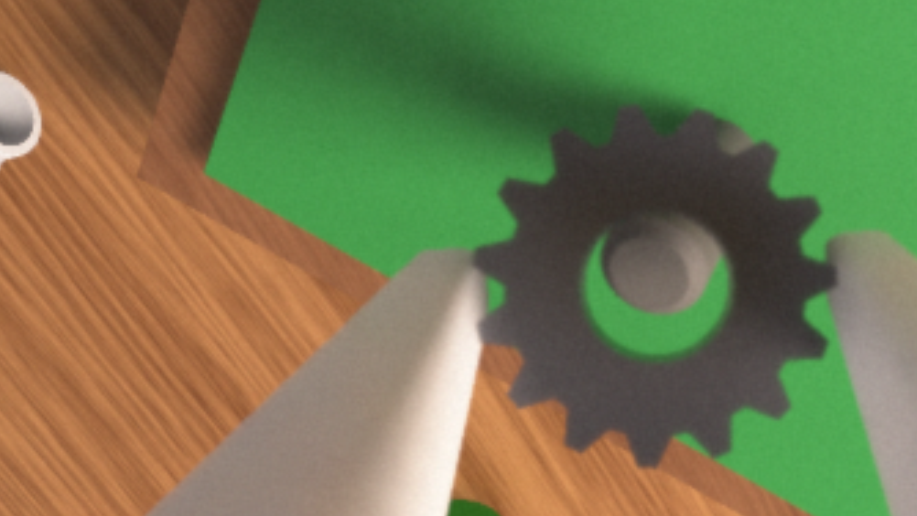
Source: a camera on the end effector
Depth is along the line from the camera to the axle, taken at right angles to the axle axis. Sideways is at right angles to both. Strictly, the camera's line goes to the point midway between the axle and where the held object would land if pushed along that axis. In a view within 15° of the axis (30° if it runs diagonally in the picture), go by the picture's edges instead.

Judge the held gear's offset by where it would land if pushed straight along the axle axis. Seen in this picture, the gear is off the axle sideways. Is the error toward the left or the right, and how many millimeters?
Toward the right, 1.2 mm
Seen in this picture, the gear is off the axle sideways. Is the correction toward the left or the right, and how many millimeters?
Toward the left, 1.2 mm
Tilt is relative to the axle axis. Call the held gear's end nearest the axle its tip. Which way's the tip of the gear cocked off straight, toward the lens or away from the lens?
Away
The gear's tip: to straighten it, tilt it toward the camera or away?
Toward, by 34°.
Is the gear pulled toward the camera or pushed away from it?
pulled
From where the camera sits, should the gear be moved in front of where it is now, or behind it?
behind
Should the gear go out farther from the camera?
Yes
